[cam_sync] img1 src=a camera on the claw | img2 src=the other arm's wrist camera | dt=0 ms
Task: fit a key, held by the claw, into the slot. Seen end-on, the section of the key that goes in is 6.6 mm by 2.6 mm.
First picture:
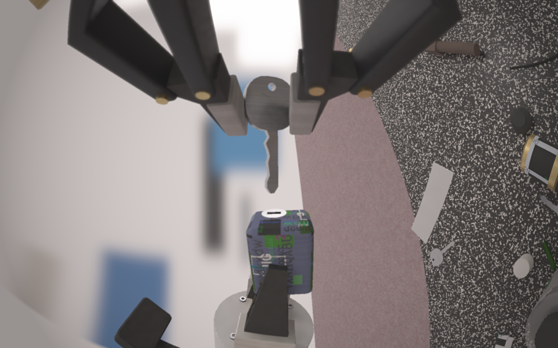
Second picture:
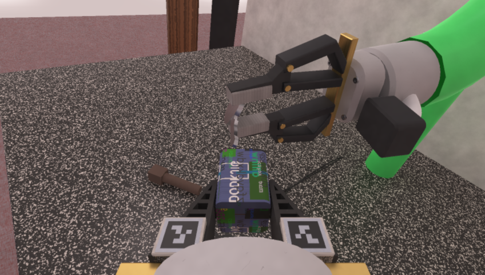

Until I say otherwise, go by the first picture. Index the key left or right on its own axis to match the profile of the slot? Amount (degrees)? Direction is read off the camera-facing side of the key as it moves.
Left, 31°
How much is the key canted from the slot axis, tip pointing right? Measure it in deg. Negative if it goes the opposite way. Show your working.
Tip at (271, 192)
50 mm back along its center line: (270, 88)
If it were straight, that would be at (266, 88)
The difference has a component of 3.9 px right
At about 2.13 px/mm, that's 3.9 / 2.13 = 1.8 mm
Its rear end leans asin(1.8 / 50) = 2° that way, so its tip points left
=> -2
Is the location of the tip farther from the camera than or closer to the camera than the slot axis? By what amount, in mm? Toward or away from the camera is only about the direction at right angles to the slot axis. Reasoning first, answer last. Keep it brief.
The first picture: tip at (271, 192), slot at (274, 213)
The second picture: tip at (234, 146), slot at (230, 160)
Let g be the gap along the axis, d the offset away from the first picture's camera, and s the offset to the right in the first picture
s ≈ -0.8 mm
In the first picture it looks 9.8 mm out along the axis: 0.94 g + 0.35 d = 9.8
In the second picture it looks 2.1 mm across the axis (right is positive): -1.0 d = 2.1
Solving: g = 11.2 mm, d = -2.1 mm
=> Closer, 2.1 mm
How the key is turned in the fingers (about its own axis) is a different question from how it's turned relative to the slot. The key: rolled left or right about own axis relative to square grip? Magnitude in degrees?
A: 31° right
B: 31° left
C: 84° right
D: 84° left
A
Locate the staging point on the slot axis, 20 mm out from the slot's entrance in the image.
(271, 174)
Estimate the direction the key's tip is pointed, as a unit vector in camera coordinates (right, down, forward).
[0.01, 0.99, 0.14]
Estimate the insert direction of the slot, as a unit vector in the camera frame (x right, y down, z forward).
[0.04, 0.98, 0.17]
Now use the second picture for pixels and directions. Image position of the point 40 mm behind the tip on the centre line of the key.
(234, 110)
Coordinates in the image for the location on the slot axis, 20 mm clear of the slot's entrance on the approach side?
(231, 137)
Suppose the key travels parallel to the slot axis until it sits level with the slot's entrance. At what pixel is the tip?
(234, 159)
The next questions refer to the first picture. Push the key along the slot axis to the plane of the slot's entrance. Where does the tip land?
(272, 214)
